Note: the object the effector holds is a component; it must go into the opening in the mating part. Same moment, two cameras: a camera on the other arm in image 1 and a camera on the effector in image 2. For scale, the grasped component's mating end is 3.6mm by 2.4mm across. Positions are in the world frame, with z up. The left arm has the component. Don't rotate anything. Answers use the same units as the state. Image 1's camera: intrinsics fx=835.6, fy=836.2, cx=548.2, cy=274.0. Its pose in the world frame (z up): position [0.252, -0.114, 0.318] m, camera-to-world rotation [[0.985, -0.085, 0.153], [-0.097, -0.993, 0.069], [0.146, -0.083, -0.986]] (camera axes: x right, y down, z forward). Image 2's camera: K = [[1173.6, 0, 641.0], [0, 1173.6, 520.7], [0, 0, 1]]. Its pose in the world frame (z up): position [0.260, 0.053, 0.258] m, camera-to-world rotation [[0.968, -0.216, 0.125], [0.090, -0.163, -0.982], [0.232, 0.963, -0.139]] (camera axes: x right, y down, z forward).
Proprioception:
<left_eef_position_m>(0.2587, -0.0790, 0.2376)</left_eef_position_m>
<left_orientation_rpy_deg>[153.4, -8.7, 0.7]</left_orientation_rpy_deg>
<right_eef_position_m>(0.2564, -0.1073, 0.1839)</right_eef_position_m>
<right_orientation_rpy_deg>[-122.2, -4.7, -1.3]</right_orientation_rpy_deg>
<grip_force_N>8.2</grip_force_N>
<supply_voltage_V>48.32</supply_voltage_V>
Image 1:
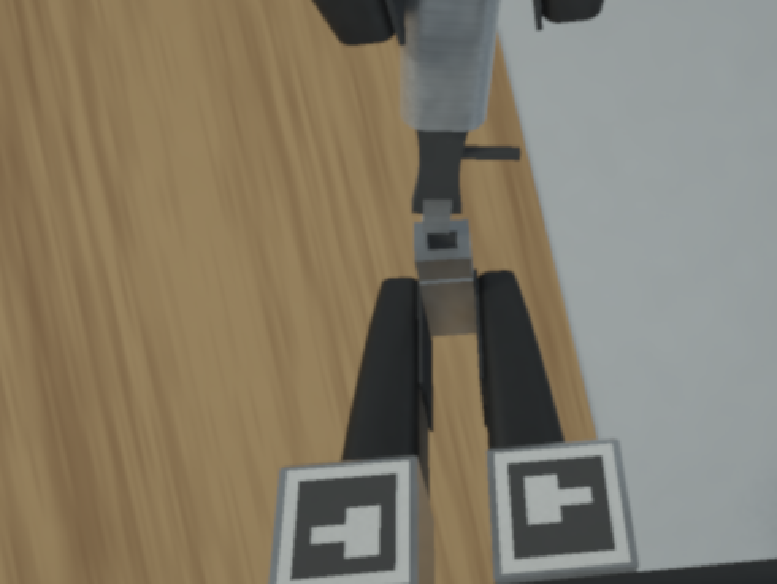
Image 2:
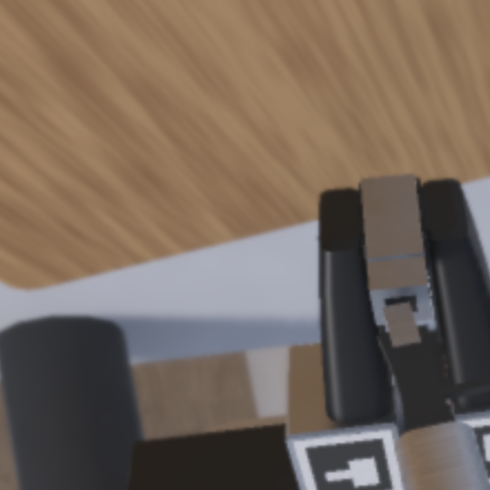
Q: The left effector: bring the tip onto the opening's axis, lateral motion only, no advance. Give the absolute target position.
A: (0.2593, -0.0799, 0.2381)
